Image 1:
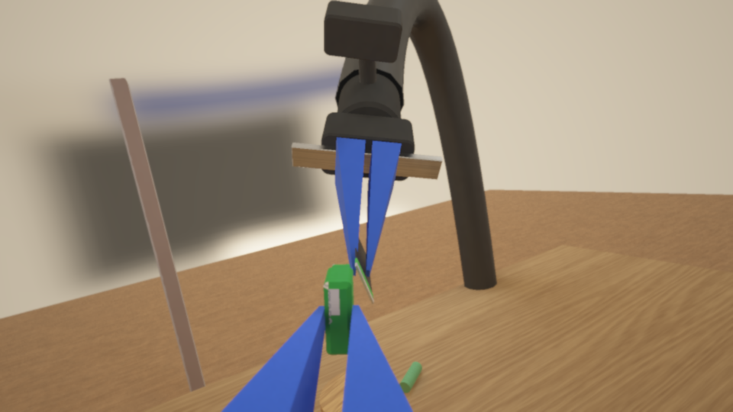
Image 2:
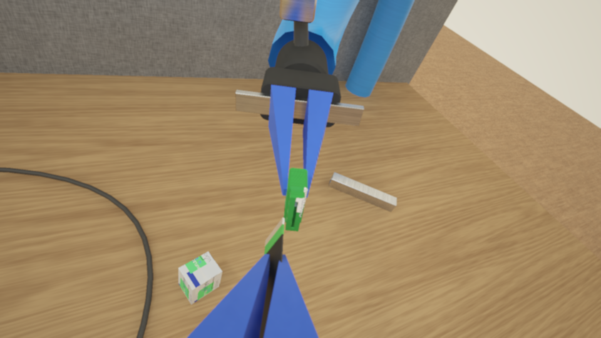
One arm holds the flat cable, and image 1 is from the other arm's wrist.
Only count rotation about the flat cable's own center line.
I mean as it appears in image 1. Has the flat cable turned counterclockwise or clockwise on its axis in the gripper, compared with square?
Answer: Counterclockwise

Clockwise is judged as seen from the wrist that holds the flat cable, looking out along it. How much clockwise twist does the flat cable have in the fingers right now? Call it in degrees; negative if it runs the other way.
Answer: +28

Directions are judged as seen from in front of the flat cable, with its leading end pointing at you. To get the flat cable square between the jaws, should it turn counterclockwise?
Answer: No

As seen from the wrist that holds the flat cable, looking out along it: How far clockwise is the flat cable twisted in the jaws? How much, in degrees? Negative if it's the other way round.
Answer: +28
